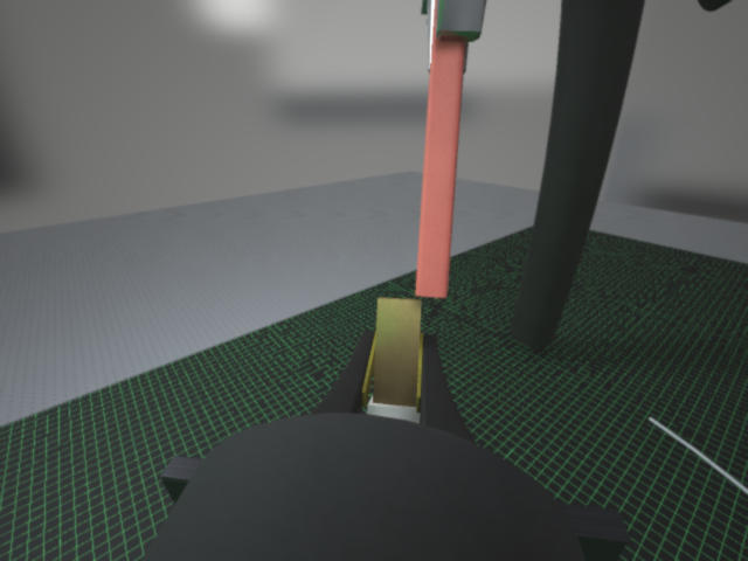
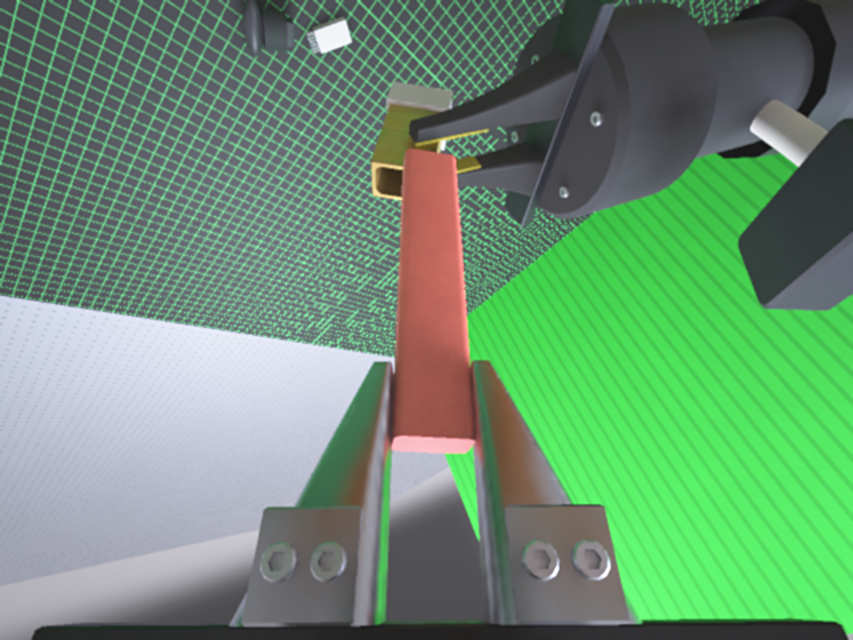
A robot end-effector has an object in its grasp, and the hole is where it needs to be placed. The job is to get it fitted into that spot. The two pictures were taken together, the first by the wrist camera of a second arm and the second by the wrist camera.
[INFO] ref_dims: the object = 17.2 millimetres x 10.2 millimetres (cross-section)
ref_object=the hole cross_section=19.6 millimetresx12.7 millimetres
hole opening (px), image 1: (401, 298)
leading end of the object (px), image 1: (432, 293)
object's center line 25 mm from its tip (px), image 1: (437, 222)
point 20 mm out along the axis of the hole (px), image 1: (403, 247)
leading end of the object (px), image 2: (428, 165)
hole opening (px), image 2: (401, 184)
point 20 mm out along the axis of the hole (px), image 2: (391, 221)
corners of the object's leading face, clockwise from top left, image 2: (406, 147), (456, 155), (449, 181), (402, 174)
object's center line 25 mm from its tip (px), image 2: (429, 215)
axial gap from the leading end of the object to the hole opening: 2.2 mm
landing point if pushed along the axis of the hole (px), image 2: (429, 161)
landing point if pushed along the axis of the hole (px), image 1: (431, 300)
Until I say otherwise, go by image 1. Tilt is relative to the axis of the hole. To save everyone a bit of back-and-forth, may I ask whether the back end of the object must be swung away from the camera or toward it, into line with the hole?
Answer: Away
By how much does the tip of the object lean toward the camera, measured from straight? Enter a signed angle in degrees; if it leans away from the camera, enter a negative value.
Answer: -8°
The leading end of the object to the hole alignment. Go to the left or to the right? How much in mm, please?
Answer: 11.3 mm left
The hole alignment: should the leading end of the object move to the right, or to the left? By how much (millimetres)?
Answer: 11.3 mm left
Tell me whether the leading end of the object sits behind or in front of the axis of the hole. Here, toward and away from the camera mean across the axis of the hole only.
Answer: in front
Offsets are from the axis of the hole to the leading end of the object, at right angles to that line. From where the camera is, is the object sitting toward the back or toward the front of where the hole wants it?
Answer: front
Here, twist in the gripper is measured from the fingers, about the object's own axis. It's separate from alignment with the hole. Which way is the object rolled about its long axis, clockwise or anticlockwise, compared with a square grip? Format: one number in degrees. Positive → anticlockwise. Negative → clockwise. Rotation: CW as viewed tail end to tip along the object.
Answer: -11
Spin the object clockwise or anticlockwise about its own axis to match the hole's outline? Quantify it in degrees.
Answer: 6 degrees anticlockwise
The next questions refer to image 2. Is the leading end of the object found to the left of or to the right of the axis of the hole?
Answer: right
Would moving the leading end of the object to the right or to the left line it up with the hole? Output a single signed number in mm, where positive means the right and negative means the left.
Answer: -7.9
